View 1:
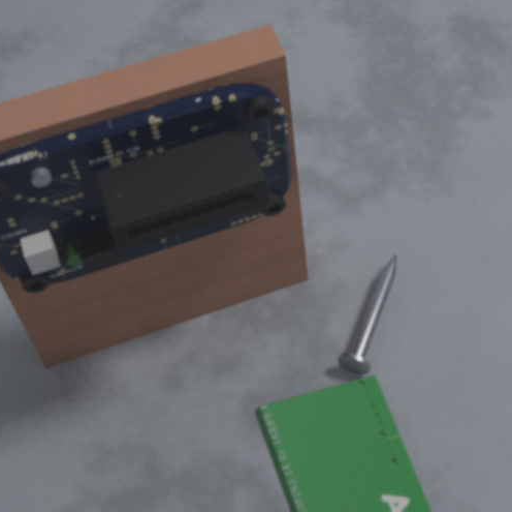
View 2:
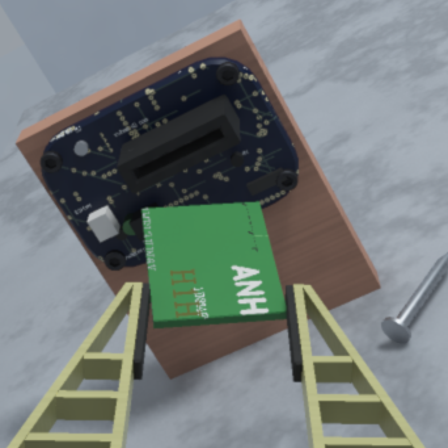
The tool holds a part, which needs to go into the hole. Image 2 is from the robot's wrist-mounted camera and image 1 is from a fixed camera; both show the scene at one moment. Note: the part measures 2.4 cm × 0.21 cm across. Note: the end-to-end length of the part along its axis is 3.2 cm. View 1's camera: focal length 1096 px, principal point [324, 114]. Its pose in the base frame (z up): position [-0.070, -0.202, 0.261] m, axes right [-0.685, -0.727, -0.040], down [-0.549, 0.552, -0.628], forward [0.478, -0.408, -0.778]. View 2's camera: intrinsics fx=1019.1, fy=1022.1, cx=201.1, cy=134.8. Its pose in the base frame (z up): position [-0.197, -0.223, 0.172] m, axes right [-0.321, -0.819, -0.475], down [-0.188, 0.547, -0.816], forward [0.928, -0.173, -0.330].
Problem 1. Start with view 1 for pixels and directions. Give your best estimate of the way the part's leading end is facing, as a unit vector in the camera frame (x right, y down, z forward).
[-0.37, -0.84, 0.39]
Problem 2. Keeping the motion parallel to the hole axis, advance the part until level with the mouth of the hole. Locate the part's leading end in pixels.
[238, 190]
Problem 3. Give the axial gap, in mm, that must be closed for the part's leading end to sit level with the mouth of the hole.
43.7 mm
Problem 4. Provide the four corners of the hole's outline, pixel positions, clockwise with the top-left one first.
[128, 232], [253, 192], [254, 200], [131, 240]
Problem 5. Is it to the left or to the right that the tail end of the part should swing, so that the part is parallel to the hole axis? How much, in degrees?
0°
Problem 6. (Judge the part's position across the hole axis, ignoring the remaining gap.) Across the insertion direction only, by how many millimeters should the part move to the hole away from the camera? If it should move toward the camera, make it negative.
+2.6 mm
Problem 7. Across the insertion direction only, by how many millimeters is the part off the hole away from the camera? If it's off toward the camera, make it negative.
-2.6 mm
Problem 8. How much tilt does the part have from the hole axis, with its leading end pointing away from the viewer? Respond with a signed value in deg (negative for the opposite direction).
-14
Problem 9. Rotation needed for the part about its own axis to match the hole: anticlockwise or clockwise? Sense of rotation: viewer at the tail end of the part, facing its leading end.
anticlockwise
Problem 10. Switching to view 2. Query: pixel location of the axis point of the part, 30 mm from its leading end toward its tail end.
[219, 312]
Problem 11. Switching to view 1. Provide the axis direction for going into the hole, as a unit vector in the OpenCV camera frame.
[-0.34, -0.72, 0.60]
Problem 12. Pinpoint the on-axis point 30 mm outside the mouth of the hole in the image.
[238, 350]
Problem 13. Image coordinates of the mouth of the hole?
[192, 216]
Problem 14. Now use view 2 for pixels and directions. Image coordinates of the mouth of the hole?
[178, 155]
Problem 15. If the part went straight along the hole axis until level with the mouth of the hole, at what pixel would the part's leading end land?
[206, 126]
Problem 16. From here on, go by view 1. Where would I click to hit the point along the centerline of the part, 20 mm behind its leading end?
[362, 510]
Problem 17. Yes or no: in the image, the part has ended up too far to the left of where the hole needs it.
No
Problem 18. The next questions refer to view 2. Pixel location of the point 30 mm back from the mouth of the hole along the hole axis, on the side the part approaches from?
[171, 210]
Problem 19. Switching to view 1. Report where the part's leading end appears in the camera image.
[316, 391]
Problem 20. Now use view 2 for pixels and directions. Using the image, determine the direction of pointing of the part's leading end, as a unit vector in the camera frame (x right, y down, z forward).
[-0.11, -0.56, 0.82]
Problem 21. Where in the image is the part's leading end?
[200, 208]
